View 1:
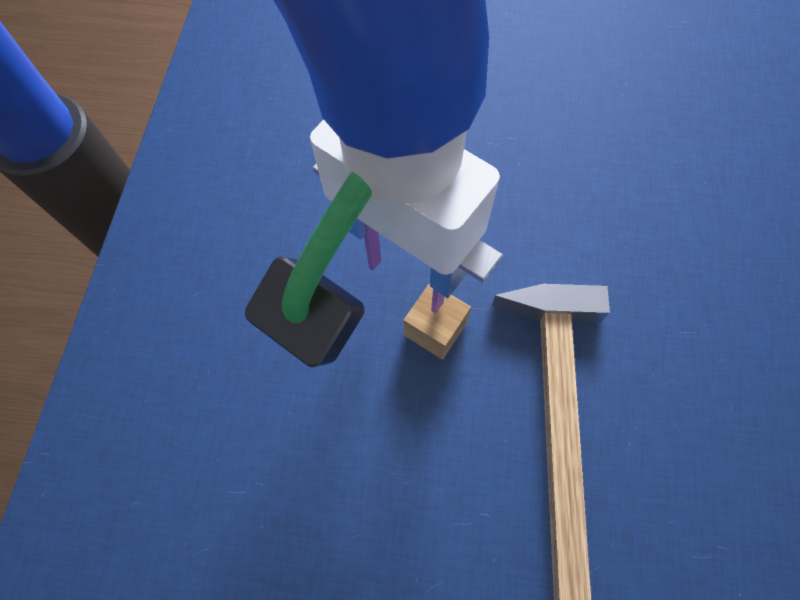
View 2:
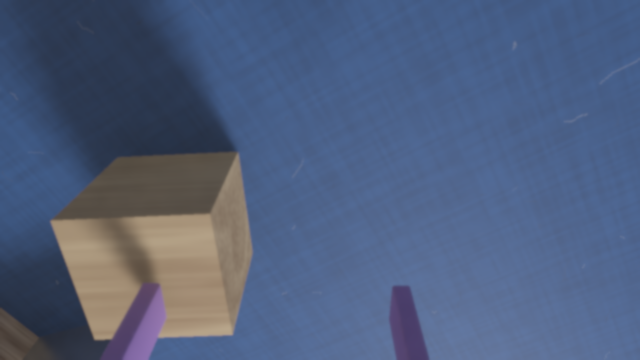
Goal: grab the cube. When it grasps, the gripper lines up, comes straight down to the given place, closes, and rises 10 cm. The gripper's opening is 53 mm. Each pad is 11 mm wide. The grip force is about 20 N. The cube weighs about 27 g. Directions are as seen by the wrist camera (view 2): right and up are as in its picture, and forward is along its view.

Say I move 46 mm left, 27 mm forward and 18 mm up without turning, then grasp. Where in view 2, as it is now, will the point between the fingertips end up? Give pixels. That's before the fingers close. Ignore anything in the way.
(130, 213)

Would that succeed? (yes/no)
no

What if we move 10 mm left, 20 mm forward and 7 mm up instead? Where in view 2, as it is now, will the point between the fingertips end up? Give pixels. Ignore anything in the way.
(247, 254)

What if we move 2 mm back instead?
(276, 302)
